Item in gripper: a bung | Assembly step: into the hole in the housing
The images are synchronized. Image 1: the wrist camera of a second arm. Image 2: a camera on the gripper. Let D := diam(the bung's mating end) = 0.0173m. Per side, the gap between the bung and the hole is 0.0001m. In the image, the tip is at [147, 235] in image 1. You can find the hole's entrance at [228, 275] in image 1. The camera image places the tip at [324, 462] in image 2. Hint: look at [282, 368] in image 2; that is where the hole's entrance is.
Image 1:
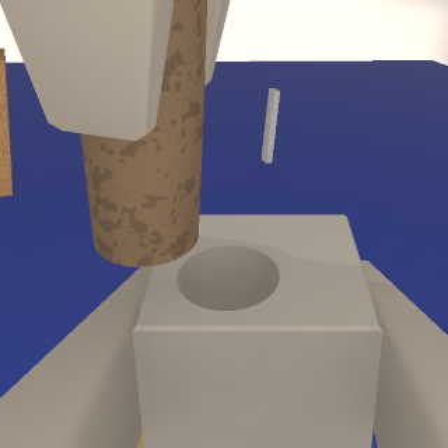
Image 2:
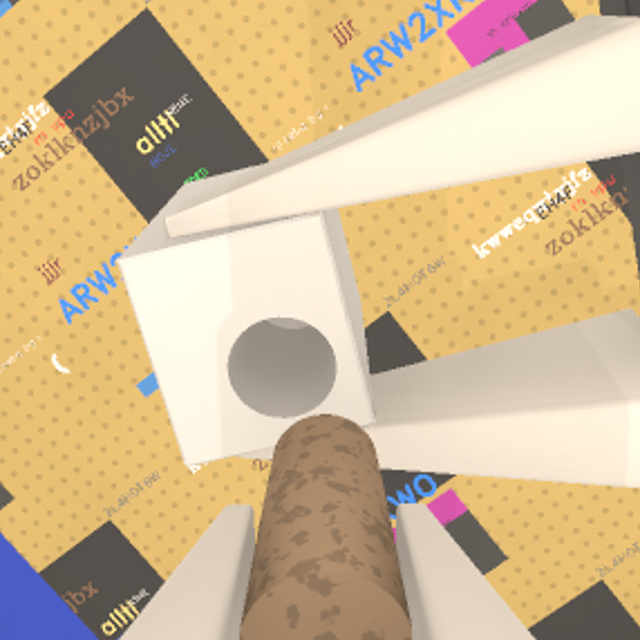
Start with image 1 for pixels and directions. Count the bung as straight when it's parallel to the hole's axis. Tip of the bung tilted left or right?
Left
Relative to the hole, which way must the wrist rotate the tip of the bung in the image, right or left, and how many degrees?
Right, 2 degrees
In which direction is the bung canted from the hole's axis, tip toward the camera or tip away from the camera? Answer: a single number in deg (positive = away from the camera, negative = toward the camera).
1
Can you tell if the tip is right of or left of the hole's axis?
Left
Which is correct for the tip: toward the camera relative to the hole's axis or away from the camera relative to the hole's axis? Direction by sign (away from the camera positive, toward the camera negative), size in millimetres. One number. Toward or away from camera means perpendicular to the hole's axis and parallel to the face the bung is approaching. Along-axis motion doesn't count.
-2.1
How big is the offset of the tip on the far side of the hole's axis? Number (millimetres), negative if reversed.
-2.1
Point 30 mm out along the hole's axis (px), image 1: [224, 107]
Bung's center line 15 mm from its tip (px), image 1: [144, 146]
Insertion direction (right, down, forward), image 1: [0.00, 0.94, 0.33]
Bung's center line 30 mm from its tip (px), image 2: [325, 586]
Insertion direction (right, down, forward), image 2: [-0.01, -0.28, 0.96]
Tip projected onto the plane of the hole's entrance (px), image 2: [325, 429]
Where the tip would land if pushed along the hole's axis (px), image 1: [152, 290]
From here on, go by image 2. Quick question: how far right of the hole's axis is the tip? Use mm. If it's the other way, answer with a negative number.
7.5
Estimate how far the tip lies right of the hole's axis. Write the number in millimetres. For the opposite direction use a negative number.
7.5
